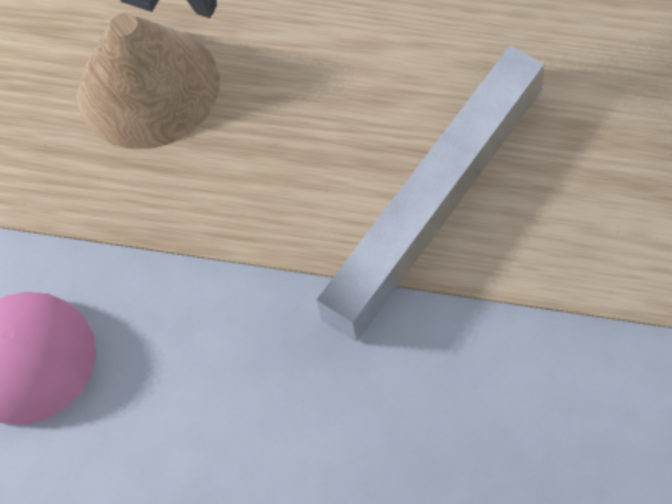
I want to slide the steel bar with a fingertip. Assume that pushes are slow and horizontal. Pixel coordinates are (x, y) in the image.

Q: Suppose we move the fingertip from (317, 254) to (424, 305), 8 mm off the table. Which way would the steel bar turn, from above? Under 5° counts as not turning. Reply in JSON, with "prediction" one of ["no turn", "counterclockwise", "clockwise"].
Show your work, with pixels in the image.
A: In the image, it goes mostly right.
The center of mass is at (436, 188).
The push's line passes below the center of mass.
Pushing right, below the center of mass, turns it counterclockwise.
Answer: {"prediction": "counterclockwise"}
